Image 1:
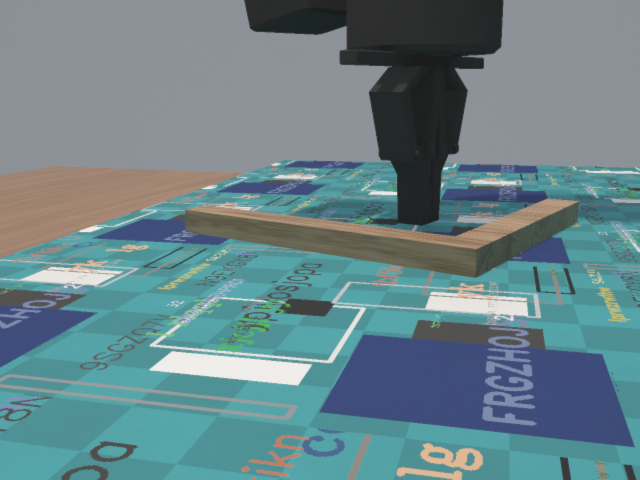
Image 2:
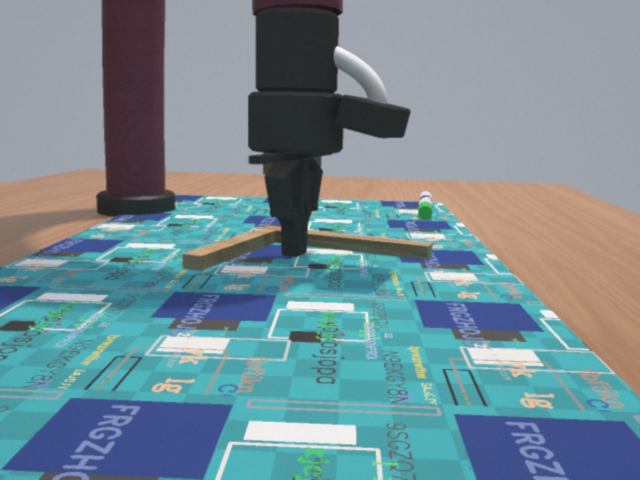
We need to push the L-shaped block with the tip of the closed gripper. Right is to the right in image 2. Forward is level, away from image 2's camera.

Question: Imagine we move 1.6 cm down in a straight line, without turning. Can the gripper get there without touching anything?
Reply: No.
